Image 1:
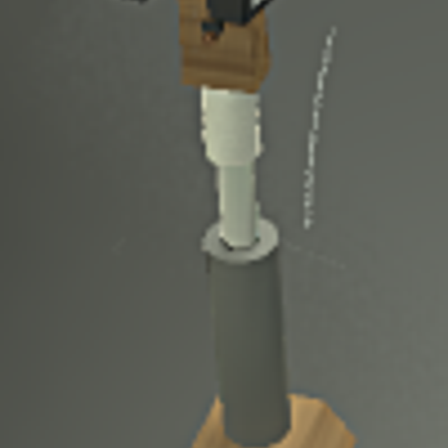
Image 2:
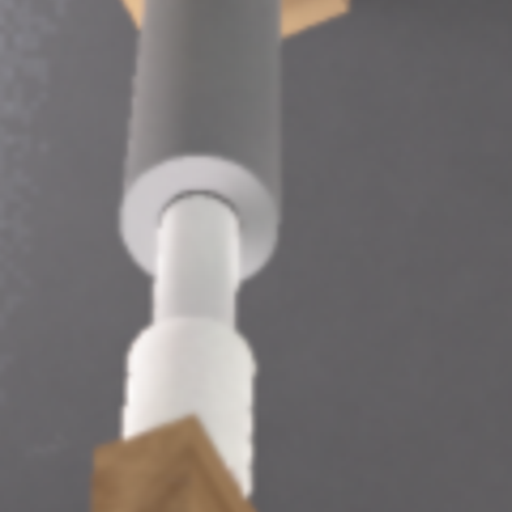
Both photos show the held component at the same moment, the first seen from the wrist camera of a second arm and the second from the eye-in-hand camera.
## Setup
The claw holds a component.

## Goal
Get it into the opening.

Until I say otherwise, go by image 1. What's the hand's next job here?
It's lined up and straight, so guide it straight in.
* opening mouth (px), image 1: [241, 238]
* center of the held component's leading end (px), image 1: [241, 237]
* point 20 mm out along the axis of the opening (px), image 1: [230, 118]
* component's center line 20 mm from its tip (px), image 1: [230, 118]
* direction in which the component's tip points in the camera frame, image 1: [0.18, 0.73, 0.66]
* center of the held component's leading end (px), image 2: [199, 226]
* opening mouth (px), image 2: [199, 224]
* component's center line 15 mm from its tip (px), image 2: [191, 367]
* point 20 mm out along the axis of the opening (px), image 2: [188, 418]
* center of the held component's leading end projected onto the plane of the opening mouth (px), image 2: [199, 224]
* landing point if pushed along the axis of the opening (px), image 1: [241, 238]
